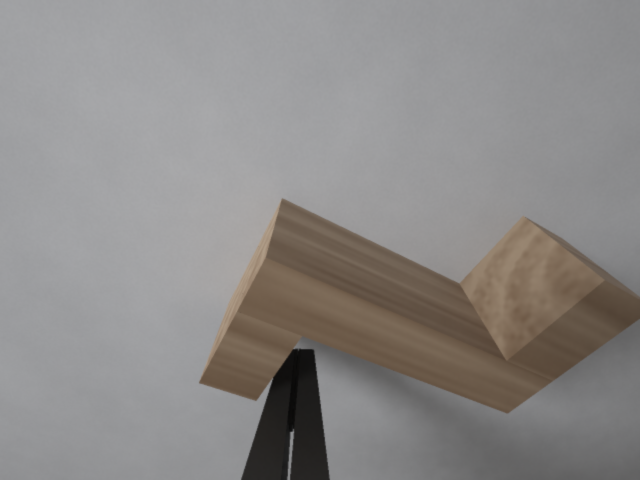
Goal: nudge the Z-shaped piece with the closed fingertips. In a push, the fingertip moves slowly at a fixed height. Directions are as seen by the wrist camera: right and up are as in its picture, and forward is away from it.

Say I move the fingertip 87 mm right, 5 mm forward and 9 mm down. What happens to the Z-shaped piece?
It slides along with almost no turn.

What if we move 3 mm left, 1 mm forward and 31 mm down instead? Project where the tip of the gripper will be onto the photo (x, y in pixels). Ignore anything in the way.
(291, 437)
